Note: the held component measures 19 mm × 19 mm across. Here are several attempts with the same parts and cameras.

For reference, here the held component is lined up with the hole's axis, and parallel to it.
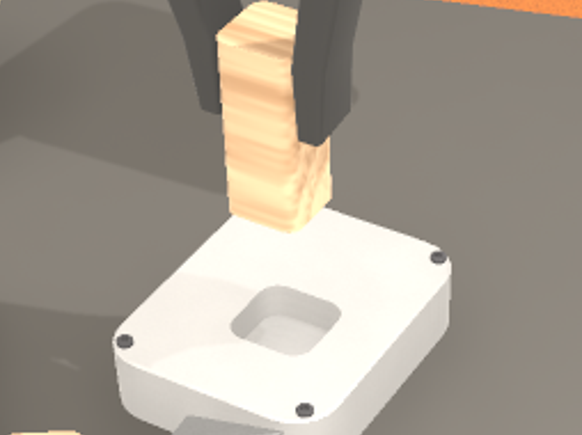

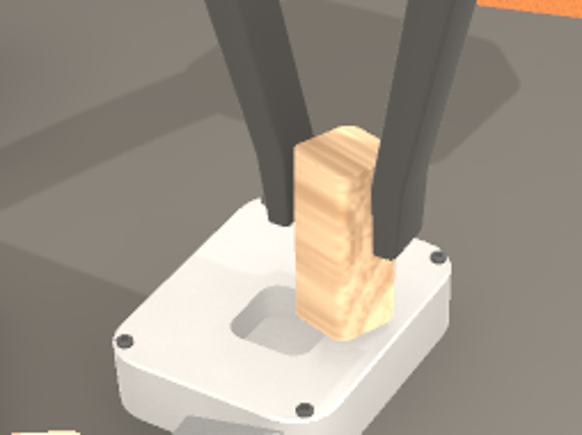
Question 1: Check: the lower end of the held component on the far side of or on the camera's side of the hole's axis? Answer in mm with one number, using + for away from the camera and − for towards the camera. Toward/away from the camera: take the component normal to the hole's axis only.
-2.6
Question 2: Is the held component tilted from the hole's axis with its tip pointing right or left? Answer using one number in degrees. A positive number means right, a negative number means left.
-1
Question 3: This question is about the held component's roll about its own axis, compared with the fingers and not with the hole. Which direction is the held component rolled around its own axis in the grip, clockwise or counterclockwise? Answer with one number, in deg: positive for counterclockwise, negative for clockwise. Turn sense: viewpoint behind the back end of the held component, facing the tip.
-19
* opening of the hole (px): (285, 319)

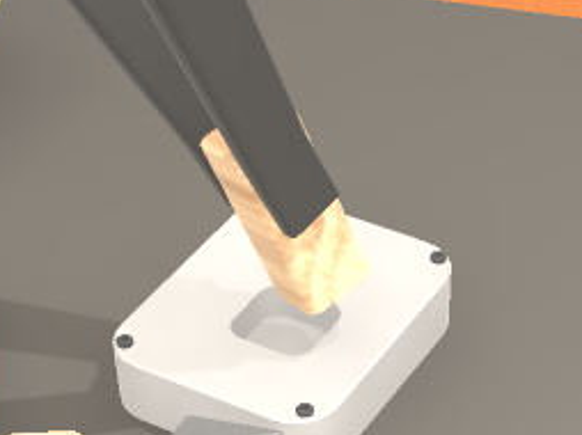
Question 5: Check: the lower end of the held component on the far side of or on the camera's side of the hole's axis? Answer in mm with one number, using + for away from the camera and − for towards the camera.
-5.7
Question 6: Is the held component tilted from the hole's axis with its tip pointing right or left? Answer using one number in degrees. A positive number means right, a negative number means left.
+21
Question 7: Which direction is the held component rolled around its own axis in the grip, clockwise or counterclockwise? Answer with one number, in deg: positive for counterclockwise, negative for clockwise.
-2
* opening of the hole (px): (285, 319)

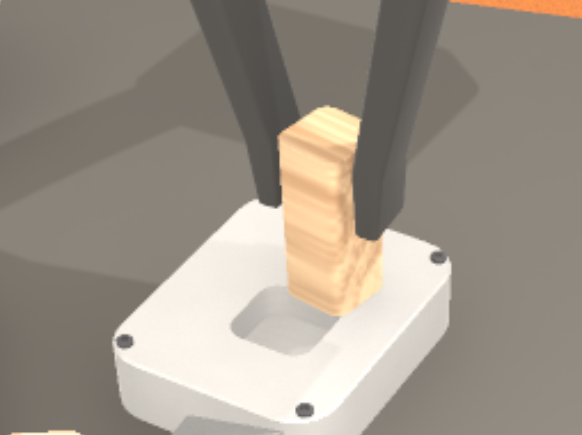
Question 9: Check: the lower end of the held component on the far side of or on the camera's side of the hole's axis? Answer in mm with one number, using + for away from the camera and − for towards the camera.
+12.0
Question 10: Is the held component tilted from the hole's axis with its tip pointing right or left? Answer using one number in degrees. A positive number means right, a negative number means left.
+1
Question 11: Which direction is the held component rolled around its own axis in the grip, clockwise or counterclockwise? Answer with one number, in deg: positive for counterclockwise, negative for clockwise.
-10
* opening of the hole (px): (285, 319)

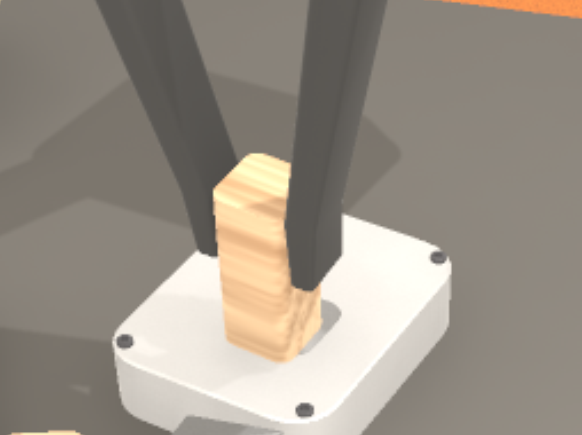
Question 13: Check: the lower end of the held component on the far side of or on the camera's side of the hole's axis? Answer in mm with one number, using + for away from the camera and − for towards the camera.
-4.8
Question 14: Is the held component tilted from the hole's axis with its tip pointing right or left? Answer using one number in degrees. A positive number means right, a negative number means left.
0
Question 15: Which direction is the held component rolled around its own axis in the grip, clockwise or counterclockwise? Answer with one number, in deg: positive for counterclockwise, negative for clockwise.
0
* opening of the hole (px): (285, 319)

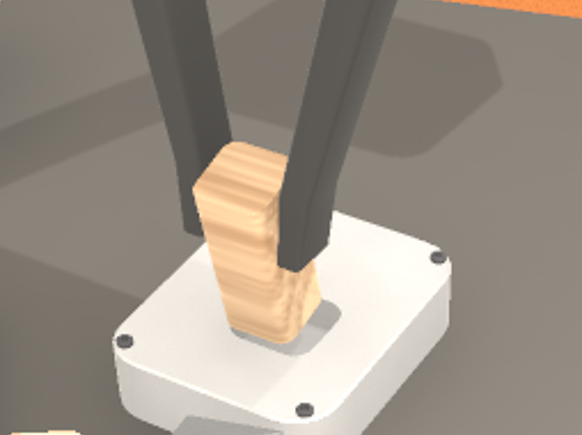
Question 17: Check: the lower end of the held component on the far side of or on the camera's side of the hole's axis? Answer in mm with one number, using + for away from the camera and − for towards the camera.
+1.6
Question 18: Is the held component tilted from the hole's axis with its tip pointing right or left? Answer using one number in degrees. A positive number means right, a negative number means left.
+7
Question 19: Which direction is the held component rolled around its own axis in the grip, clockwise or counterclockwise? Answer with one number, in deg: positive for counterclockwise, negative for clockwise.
0
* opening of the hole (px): (285, 319)

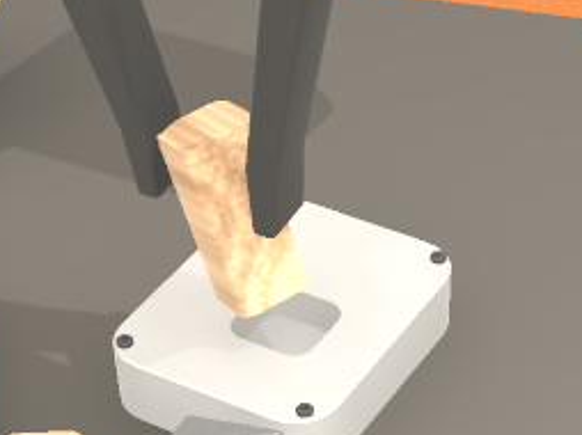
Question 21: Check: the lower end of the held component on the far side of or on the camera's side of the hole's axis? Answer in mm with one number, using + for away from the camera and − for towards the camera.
-1.1
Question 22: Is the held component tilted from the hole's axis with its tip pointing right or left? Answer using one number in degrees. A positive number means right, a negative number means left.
+15
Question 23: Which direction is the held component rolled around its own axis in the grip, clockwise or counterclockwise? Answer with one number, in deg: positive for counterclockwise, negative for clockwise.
-30
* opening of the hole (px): (285, 319)

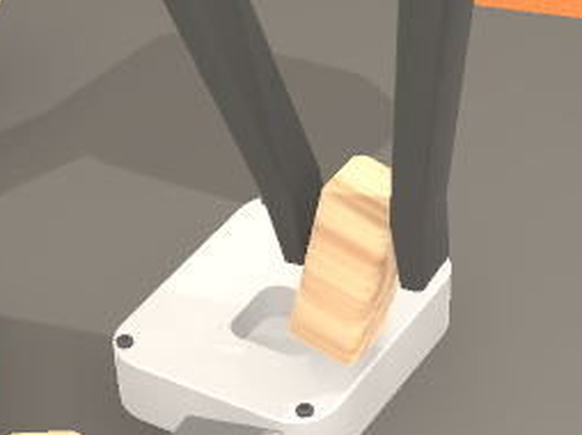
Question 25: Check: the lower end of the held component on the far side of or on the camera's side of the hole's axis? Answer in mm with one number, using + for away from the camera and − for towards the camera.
-8.7
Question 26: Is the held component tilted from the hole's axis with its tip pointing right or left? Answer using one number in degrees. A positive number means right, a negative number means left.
-12
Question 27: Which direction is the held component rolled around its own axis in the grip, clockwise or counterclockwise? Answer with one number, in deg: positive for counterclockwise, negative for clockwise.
0
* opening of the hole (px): (285, 319)
